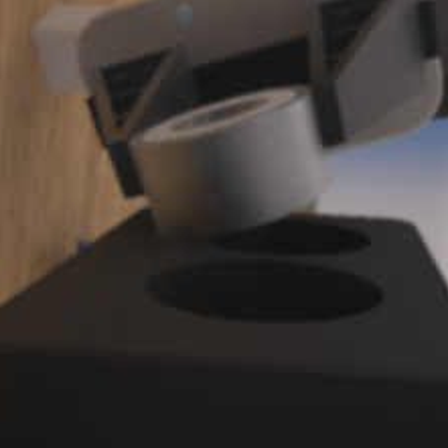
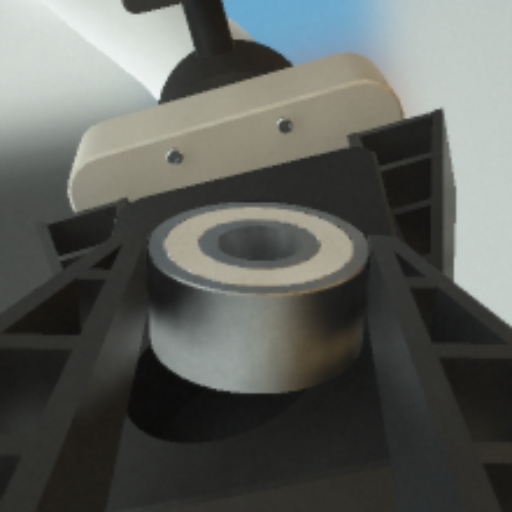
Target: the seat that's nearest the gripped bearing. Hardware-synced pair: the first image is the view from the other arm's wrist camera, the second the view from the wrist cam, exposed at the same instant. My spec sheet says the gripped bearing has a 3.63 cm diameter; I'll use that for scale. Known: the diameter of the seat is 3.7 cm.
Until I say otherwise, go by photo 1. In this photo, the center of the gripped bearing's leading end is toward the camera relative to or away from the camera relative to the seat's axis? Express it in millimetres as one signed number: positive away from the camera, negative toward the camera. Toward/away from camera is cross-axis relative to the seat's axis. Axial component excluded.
1

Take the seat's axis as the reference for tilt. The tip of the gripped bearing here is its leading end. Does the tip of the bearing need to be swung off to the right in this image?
No.

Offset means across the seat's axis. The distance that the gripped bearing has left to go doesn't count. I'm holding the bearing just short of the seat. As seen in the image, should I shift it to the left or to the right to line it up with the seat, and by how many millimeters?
To the right, 8 mm

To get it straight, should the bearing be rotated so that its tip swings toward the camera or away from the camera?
Toward the camera

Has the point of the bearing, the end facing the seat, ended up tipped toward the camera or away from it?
Away from it
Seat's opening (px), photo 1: (281, 235)
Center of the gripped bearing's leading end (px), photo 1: (243, 204)
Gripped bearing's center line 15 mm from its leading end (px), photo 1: (222, 126)
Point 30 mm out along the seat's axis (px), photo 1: (289, 70)
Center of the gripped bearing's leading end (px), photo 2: (257, 334)
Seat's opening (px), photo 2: (222, 367)
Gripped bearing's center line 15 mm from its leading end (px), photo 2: (259, 255)
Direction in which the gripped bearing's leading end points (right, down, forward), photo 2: [-0.04, 0.87, 0.50]
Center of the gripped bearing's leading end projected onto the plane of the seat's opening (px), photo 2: (265, 358)
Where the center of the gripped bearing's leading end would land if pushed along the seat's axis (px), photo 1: (242, 232)

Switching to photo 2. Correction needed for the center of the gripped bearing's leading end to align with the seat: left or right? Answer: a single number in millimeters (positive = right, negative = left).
-8

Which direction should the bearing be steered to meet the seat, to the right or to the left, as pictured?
It should be steered to the left.

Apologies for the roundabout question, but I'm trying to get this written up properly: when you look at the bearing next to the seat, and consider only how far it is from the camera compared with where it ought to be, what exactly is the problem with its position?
It's too close to the camera

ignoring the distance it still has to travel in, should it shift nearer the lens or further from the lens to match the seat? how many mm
further from the lens, 2 mm
